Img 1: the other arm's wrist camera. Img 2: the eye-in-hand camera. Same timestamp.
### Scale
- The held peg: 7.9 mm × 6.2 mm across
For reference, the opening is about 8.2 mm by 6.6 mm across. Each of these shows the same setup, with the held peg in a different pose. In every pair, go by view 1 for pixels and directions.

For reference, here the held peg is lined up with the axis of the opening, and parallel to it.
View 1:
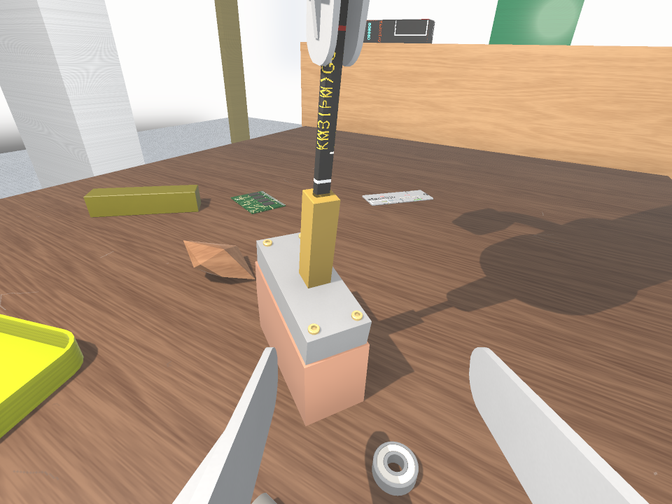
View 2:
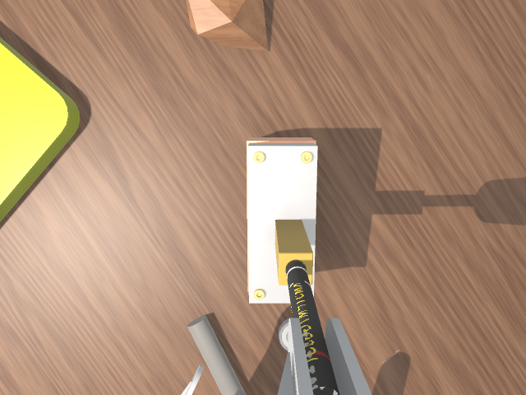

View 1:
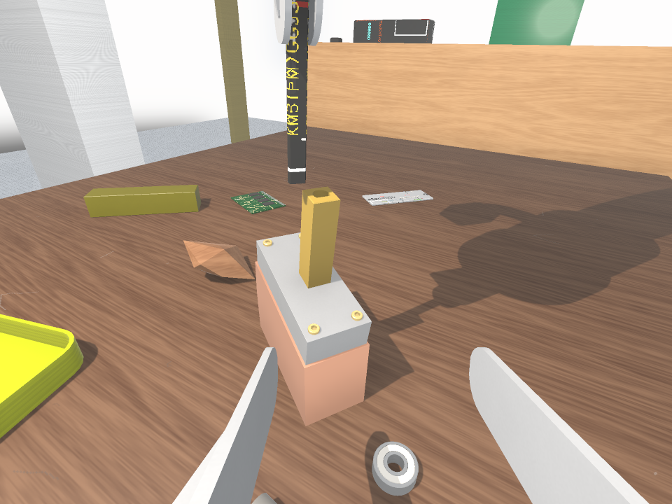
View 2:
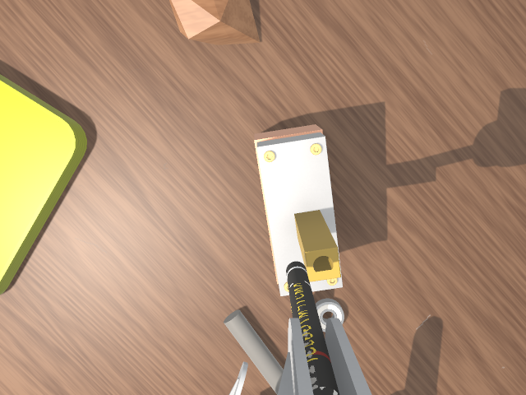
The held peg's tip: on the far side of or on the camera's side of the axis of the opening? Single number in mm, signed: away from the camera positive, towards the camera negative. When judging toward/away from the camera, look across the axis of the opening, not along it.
-2
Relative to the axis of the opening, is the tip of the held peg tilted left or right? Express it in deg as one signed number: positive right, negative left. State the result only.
2
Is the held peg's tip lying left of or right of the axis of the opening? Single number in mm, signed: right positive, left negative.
-11
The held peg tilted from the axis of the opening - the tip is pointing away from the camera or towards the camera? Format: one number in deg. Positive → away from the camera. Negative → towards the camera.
-3
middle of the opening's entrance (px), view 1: (321, 194)

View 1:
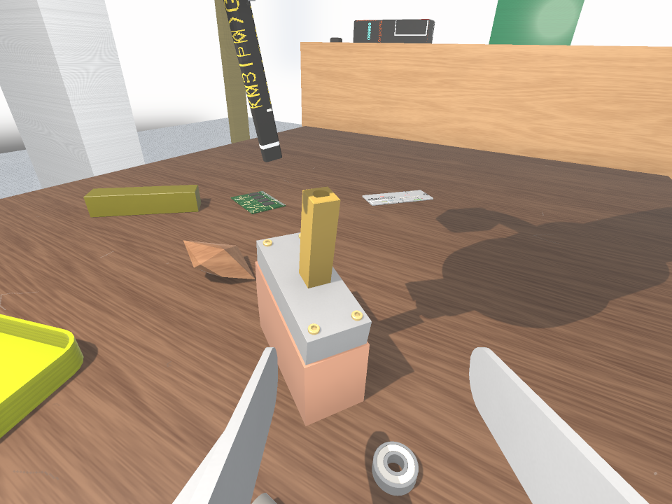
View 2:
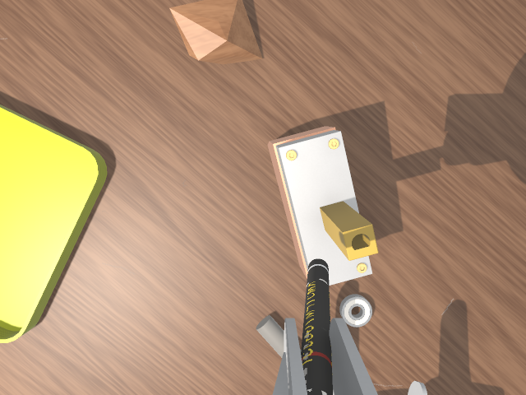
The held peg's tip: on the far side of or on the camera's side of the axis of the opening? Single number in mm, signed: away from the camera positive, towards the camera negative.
-7
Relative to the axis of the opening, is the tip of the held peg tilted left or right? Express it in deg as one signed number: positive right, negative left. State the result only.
11
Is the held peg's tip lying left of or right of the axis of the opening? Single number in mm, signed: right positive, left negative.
-21
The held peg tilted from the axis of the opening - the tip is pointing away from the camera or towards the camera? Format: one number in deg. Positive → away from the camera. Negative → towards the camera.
4
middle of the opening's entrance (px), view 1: (321, 194)
